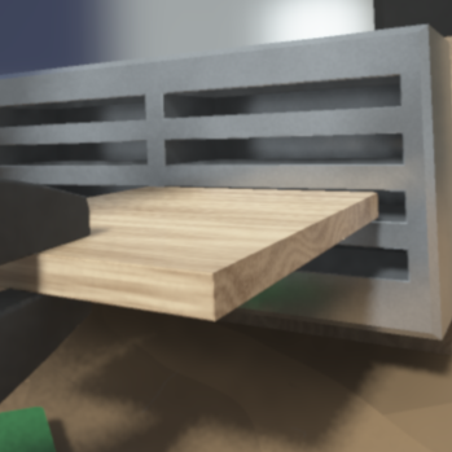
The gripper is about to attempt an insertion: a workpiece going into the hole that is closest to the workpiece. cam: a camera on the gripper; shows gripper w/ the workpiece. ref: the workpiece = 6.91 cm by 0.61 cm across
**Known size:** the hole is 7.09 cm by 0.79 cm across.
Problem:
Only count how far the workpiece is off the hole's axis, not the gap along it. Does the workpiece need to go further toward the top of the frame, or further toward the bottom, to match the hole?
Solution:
Further toward the bottom

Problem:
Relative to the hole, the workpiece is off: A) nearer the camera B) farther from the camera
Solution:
B

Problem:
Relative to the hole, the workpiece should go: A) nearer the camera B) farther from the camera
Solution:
A
